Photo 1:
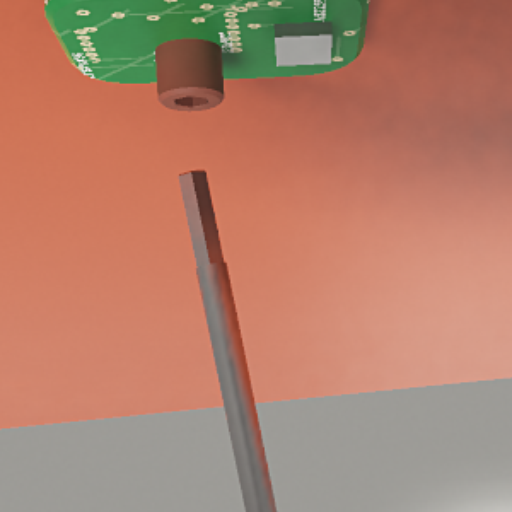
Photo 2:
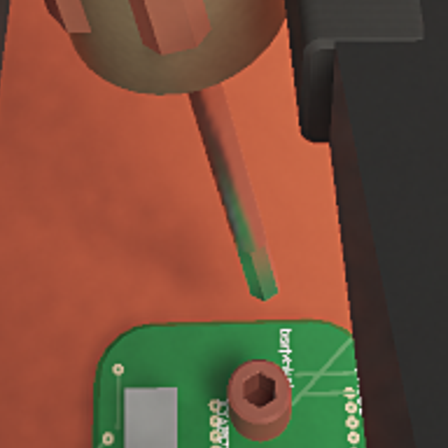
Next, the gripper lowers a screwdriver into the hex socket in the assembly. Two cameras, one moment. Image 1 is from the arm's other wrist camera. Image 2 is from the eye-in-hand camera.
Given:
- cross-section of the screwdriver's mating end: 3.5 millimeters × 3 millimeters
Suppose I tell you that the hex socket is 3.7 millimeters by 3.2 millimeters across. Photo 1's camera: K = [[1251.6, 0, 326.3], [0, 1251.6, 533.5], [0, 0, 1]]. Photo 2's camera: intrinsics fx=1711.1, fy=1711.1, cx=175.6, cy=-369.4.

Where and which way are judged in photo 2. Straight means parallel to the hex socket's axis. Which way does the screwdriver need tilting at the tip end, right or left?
Left

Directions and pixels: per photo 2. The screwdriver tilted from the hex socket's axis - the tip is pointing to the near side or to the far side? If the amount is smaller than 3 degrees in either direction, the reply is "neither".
Near side

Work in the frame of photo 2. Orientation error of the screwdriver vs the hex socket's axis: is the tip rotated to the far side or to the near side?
Near side

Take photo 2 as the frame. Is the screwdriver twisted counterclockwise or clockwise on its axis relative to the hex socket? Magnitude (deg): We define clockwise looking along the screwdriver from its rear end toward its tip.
0.0 degrees

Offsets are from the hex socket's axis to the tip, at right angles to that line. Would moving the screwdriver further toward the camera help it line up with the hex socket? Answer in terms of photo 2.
Yes

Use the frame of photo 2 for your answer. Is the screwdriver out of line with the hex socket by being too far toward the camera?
No
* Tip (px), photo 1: [192, 173]
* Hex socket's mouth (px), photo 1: [191, 102]
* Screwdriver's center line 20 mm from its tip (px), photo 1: [229, 356]
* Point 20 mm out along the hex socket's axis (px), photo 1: [202, 301]
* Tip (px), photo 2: [264, 287]
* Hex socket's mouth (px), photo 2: [259, 389]
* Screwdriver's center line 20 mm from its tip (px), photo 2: [233, 183]
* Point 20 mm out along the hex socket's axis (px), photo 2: [257, 305]
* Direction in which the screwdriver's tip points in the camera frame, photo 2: [0.19, 0.76, 0.63]
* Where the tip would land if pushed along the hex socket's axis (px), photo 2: [265, 307]
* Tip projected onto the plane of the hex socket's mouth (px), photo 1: [189, 128]

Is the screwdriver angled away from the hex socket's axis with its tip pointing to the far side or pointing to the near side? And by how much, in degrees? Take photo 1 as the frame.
4.1 degrees to the near side
